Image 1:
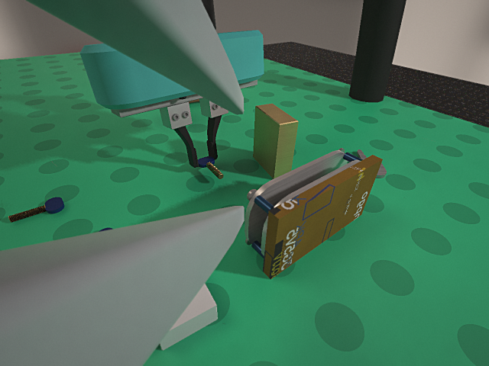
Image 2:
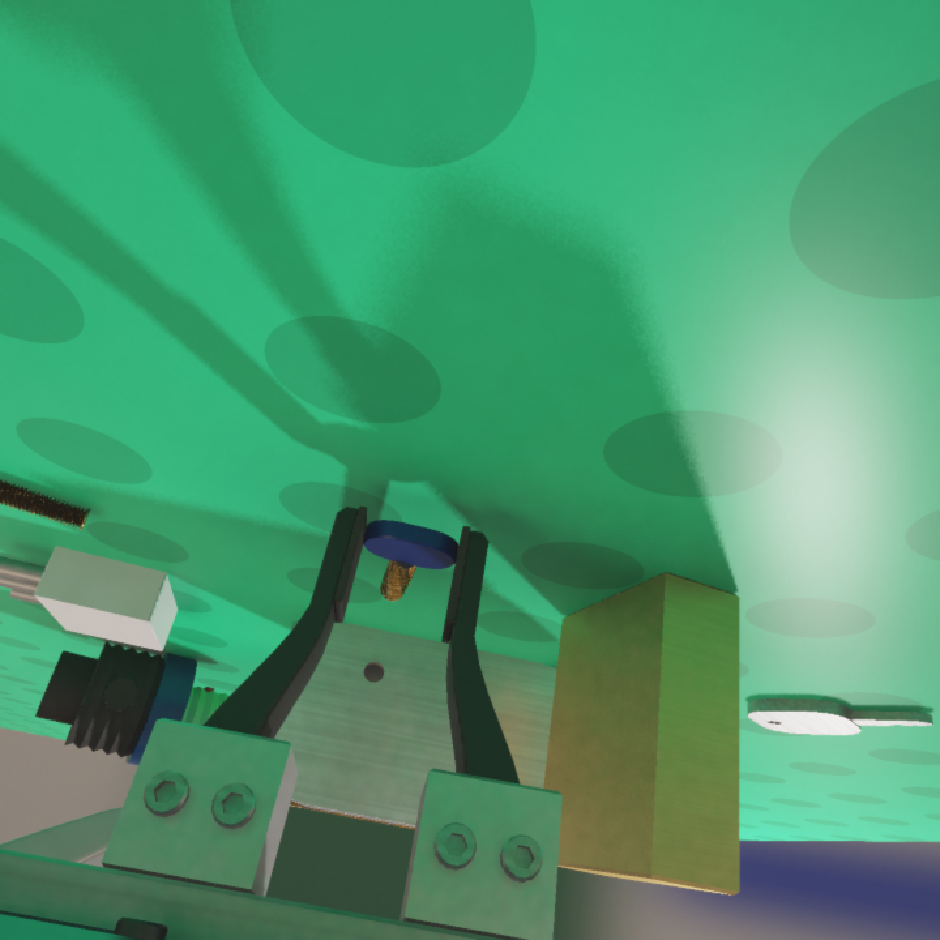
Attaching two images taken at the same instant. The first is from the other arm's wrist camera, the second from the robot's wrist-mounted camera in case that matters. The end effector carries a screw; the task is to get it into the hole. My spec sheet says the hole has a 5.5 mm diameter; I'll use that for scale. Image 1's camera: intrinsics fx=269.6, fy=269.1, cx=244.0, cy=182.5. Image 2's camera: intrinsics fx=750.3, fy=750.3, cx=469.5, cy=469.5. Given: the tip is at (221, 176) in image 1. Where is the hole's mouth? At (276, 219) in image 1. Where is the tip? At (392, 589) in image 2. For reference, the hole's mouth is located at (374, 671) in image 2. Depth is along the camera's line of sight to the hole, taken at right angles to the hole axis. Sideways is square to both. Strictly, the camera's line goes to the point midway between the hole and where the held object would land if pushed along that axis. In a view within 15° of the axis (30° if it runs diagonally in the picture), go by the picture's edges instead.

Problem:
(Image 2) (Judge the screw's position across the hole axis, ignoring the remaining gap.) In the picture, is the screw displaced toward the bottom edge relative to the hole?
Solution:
No

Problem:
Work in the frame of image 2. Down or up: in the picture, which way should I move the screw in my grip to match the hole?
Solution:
down

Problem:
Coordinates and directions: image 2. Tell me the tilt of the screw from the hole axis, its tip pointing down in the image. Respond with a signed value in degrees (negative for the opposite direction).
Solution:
-1

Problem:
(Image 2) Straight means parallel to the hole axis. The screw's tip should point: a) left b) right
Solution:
b

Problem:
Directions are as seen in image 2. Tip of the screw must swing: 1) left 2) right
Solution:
2

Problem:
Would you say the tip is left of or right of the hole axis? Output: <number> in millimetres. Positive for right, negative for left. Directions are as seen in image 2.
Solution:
1

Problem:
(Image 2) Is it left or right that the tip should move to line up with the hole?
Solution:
Left
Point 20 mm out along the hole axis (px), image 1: (256, 202)
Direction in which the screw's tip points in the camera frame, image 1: [0.57, 0.51, -0.65]
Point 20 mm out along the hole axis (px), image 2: (377, 655)
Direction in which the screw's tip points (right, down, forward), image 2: [-0.21, 0.42, 0.88]
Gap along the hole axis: 64 mm
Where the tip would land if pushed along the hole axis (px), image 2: (377, 659)
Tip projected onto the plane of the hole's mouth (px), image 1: (276, 223)

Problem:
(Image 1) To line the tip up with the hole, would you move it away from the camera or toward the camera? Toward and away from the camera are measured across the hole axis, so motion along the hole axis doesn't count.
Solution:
Toward

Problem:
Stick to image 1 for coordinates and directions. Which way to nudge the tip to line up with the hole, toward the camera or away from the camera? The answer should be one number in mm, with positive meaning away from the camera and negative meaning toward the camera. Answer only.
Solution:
-3

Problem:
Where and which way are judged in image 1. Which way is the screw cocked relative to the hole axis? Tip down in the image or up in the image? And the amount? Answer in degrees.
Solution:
3° down

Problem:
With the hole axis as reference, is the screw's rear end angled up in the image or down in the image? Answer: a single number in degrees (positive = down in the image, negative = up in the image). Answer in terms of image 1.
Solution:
-3
